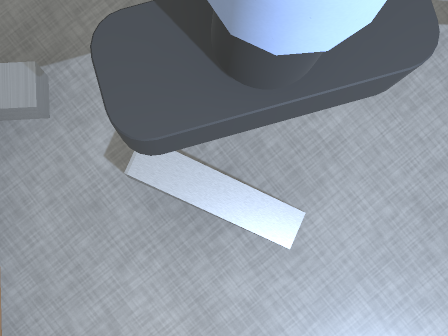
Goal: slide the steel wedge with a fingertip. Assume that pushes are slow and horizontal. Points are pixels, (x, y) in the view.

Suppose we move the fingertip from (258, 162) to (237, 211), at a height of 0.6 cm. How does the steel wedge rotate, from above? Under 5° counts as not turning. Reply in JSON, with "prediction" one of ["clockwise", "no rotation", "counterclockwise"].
{"prediction": "clockwise"}
